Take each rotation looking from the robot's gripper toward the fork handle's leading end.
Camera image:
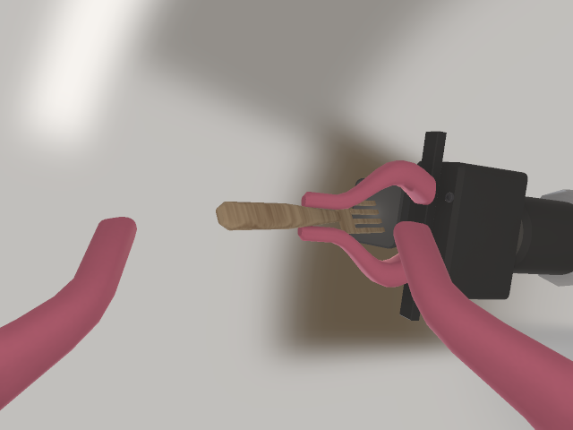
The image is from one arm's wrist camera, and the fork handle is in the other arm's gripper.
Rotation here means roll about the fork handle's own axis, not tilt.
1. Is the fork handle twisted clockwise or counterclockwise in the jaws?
clockwise

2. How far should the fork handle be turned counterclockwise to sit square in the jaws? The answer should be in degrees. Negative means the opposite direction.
29.7
